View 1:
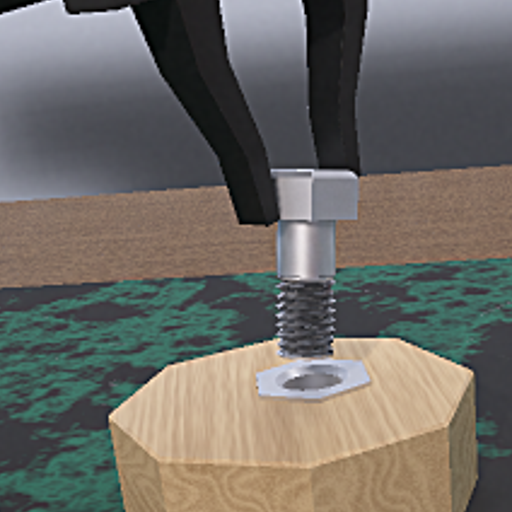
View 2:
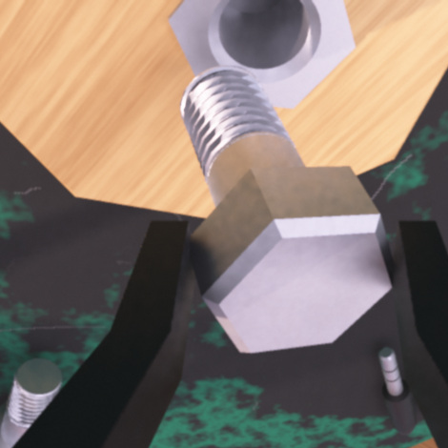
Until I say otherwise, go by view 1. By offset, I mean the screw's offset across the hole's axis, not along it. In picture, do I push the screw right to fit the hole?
Yes

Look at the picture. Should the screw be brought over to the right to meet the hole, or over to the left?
right

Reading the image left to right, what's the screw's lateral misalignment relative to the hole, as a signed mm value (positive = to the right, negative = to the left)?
-1 mm

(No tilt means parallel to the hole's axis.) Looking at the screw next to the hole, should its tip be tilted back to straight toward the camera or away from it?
Its tip should be tilted back away from the camera.

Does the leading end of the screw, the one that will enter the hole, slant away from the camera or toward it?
toward

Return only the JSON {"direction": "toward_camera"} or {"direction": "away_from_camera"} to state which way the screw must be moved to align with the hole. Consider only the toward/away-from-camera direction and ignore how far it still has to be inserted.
{"direction": "away_from_camera"}

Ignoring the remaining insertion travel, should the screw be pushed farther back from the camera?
Yes.

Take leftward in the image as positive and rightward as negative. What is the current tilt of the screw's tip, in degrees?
6°

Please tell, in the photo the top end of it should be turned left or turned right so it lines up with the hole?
left

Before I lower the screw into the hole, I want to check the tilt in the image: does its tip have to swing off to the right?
Yes
